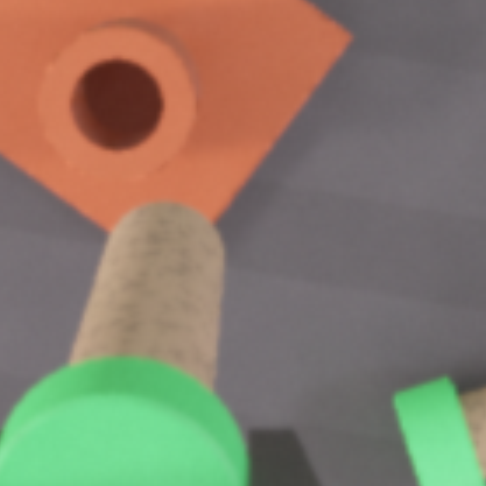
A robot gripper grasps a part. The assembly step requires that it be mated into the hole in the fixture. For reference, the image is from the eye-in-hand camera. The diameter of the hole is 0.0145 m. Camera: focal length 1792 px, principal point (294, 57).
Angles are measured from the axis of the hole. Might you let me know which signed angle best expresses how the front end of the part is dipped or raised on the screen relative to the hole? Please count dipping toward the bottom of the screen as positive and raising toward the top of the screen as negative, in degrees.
-6°
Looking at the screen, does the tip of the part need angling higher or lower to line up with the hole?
Lower
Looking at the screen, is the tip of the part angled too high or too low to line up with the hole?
Too high
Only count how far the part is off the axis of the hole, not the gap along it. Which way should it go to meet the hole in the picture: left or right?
Left
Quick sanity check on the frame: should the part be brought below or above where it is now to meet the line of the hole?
Above
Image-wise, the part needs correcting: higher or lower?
Higher
